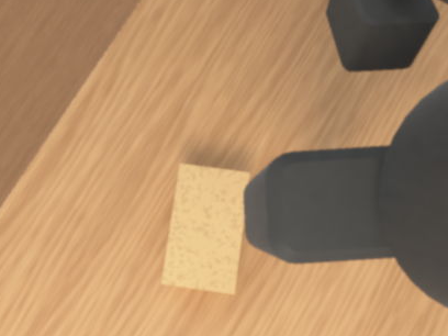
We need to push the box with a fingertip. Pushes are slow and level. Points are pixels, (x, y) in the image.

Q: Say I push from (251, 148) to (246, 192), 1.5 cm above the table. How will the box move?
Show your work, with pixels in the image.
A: In the image, it goes mostly down.
The center of mass is at (206, 230).
The push's line passes right of the center of mass.
Pushing down, right of the center of mass, turns it clockwise.
Answer: It slides, and turns clockwise by about 10° (seen from above).
